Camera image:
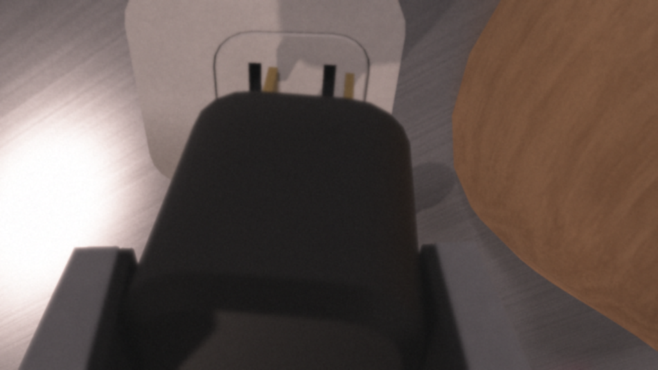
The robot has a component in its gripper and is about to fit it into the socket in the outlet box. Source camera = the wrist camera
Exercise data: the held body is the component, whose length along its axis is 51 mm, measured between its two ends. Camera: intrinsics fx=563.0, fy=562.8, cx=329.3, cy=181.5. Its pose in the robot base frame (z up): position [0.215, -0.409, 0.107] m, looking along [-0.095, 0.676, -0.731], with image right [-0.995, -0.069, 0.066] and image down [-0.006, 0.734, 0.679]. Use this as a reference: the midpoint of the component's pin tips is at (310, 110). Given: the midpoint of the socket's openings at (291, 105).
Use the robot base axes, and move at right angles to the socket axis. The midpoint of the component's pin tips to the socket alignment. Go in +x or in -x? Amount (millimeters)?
3 mm +x

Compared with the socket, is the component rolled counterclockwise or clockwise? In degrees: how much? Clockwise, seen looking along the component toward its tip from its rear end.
1° counterclockwise

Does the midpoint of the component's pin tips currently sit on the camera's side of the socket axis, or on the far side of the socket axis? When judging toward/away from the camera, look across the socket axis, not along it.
camera's side

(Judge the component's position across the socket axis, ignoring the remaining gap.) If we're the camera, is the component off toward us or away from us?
toward us

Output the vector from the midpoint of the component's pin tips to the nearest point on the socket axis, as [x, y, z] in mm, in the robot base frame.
[3.2, 0.9, 0.0]

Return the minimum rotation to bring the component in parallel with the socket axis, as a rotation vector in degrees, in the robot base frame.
[0, -7, 0]

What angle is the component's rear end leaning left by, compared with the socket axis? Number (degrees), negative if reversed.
+7

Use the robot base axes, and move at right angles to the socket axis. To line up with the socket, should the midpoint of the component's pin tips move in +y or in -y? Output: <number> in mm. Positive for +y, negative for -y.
+1
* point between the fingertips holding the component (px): (280, 286)
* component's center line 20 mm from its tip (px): (299, 187)
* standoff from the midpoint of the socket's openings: 2 mm
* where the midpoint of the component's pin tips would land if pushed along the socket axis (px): (309, 101)
